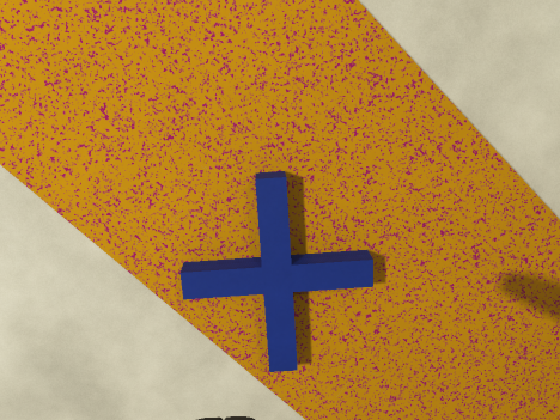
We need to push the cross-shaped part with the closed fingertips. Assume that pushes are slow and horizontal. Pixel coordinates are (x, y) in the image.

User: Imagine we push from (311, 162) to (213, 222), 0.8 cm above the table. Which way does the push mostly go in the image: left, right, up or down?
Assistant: left

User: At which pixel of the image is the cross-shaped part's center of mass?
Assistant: (277, 274)

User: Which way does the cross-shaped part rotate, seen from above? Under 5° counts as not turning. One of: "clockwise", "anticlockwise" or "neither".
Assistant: anticlockwise
